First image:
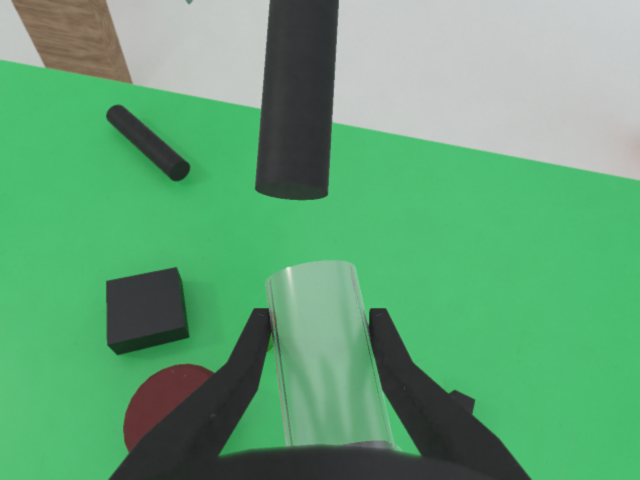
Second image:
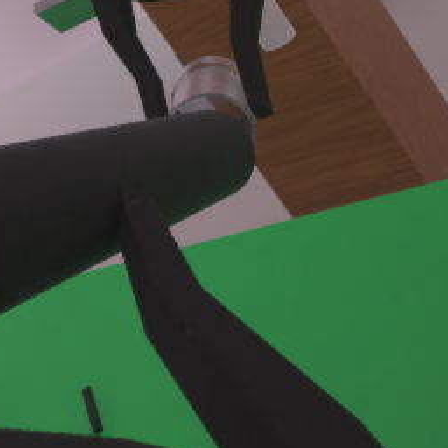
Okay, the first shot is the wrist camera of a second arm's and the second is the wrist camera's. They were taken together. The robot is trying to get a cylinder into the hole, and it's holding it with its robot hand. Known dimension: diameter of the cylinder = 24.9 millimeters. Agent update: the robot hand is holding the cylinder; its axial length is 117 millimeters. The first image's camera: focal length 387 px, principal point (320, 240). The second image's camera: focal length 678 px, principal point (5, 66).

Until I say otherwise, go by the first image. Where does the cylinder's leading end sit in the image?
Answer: (291, 192)
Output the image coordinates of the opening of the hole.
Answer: (310, 276)
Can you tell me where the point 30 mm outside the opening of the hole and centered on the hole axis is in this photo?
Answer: (296, 194)
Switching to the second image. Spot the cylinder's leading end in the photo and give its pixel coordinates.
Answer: (209, 153)
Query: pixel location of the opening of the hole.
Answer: (210, 136)
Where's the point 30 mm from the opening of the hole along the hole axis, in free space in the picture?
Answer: (208, 164)
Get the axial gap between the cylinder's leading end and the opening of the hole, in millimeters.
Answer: 29.7
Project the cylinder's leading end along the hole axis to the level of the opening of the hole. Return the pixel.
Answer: (211, 127)
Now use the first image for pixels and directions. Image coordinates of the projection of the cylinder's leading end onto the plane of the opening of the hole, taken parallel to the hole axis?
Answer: (305, 275)
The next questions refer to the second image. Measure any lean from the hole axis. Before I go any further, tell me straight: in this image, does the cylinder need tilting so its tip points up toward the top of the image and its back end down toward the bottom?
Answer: Yes
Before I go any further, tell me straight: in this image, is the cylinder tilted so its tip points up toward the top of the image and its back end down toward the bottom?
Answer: No
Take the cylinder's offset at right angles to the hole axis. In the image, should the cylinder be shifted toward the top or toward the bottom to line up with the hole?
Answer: Toward the bottom
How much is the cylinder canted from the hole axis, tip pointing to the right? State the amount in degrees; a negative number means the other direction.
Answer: +19
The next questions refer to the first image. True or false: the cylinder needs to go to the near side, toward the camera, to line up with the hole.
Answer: False
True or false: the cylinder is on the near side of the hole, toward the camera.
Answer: True
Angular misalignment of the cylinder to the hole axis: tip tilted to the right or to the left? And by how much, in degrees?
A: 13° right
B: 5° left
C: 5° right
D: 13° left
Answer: D
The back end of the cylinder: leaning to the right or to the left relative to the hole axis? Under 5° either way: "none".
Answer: right
